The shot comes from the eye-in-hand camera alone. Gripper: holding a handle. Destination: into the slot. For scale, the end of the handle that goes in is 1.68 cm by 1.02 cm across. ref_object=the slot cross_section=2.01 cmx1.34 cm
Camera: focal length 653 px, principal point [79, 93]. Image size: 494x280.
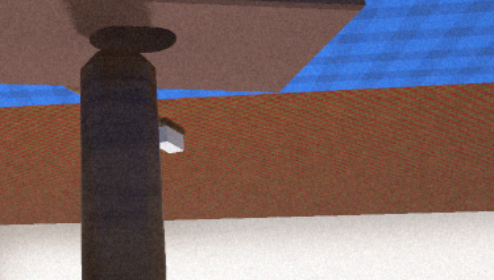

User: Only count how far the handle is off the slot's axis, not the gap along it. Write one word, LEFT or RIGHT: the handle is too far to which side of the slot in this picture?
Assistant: LEFT
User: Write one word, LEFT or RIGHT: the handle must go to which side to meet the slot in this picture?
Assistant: RIGHT
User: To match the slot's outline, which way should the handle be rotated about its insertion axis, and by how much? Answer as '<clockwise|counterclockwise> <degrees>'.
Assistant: clockwise 4
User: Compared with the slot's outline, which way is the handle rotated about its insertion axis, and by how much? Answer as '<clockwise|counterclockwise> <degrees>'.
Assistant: counterclockwise 4
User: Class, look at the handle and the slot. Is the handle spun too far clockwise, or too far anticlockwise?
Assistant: anticlockwise
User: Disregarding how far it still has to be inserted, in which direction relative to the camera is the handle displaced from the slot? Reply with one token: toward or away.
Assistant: toward
